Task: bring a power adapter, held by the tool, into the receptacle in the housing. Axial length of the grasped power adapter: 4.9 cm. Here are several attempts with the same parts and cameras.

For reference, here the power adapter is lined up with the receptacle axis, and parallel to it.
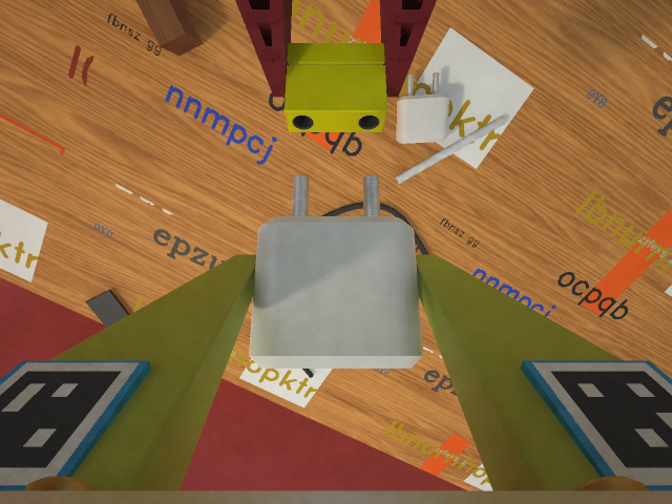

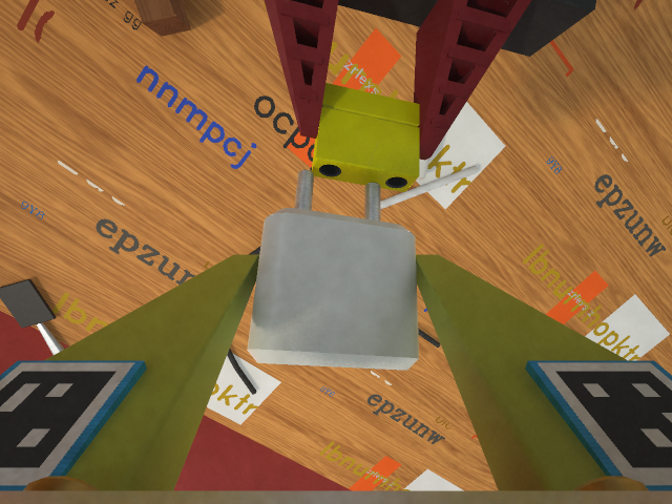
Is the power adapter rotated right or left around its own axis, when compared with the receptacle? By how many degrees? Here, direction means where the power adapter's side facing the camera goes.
Right, 3°
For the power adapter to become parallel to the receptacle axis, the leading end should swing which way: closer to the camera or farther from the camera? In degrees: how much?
Closer, 1°
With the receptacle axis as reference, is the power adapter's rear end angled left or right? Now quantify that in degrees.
Right, 2°

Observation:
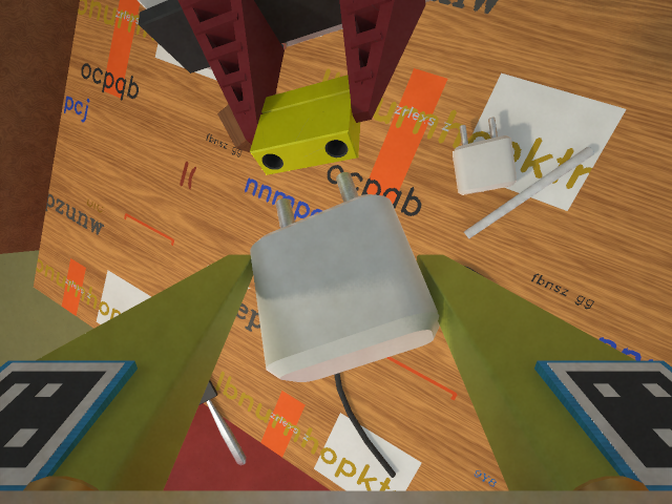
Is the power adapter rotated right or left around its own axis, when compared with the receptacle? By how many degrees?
0°
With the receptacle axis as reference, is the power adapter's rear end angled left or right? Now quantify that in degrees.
Right, 18°

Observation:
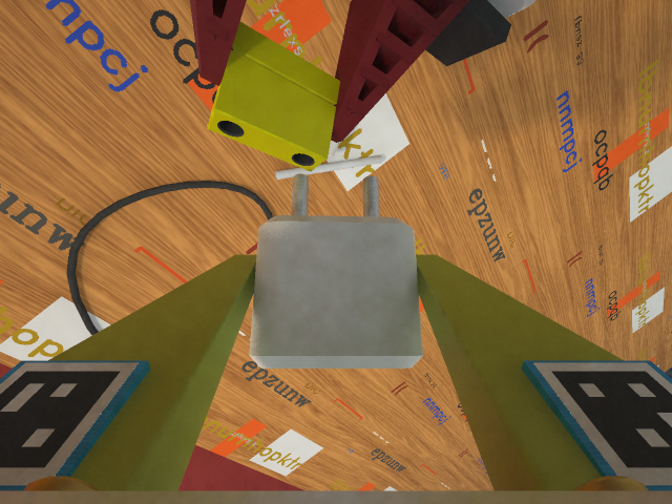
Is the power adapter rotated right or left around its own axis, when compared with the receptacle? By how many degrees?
Left, 29°
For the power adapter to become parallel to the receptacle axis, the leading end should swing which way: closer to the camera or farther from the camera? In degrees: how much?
Closer, 4°
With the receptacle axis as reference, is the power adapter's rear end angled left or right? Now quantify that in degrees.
Right, 7°

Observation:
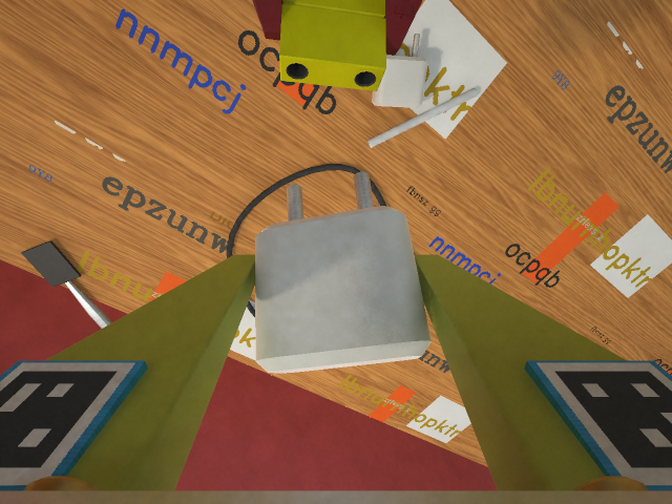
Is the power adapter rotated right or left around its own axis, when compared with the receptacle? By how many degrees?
Left, 17°
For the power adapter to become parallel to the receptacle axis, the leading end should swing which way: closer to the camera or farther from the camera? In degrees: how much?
Closer, 12°
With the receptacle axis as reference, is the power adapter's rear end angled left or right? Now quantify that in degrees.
Right, 6°

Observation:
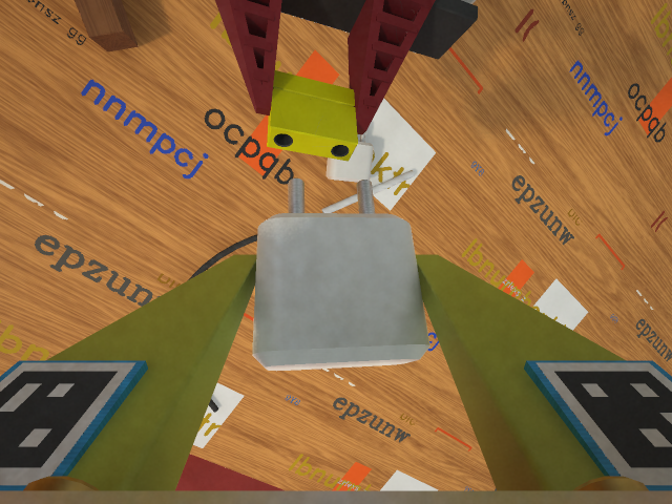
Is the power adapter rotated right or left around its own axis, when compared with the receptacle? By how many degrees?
Left, 11°
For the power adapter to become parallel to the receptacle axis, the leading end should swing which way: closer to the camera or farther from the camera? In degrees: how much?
0°
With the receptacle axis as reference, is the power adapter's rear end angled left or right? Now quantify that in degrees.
Right, 1°
